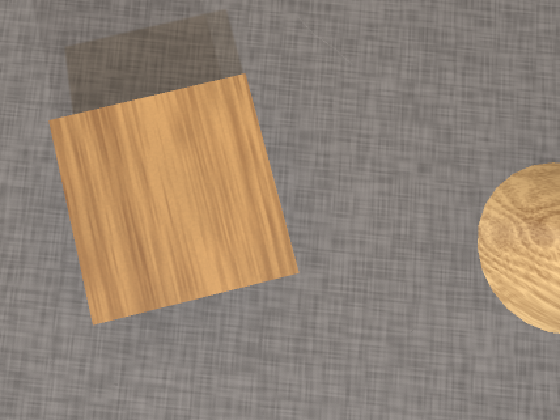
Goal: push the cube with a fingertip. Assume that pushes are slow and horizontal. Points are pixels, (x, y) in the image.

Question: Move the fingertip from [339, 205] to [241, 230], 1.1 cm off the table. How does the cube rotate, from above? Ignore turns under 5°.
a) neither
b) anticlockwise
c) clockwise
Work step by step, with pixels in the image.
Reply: In the image, it goes mostly left.
The center of mass is at [172, 201].
The push's line passes below the center of mass.
Pushing left, below the center of mass, turns it clockwise.
Answer: c
